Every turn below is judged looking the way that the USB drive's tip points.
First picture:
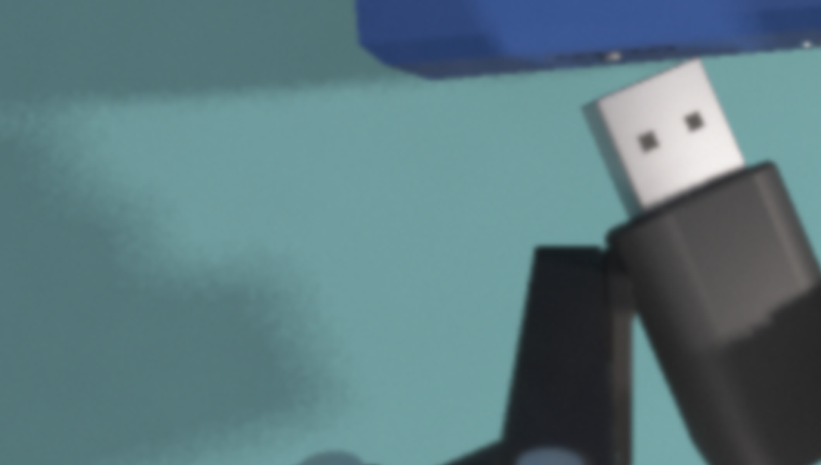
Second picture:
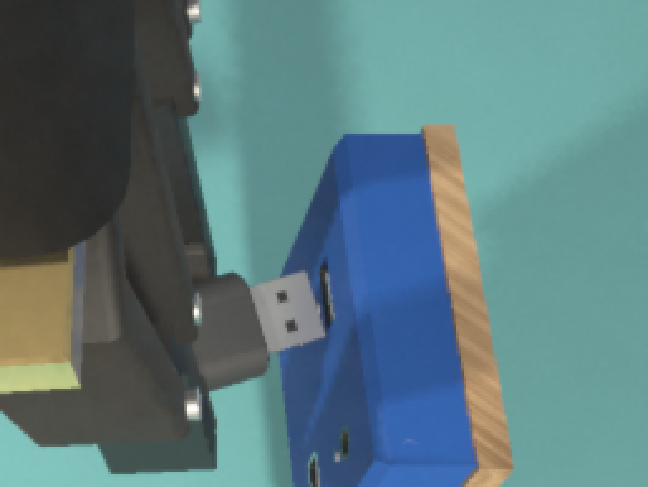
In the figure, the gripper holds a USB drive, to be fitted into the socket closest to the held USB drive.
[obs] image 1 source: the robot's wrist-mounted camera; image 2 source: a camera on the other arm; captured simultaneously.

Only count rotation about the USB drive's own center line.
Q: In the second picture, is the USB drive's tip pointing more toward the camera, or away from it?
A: away
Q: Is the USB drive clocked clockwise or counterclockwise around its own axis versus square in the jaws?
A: clockwise
